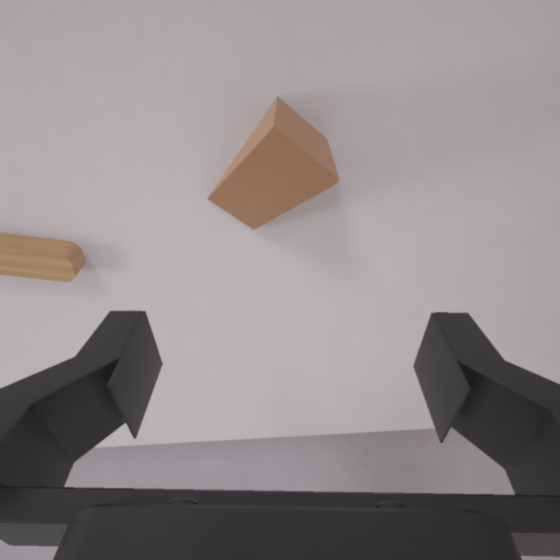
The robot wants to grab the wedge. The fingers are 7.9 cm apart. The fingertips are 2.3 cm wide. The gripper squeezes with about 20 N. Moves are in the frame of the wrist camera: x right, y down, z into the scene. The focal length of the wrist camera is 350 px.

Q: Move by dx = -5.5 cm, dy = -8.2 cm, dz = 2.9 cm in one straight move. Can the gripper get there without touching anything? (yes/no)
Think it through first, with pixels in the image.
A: Path of the gripper's tip: [287, 339] to [141, 111]
Height above the table: 8.3 cm to 1.1 cm
After 5.4 cm, a finger hits the wedge at [323, 174].
Answer: no
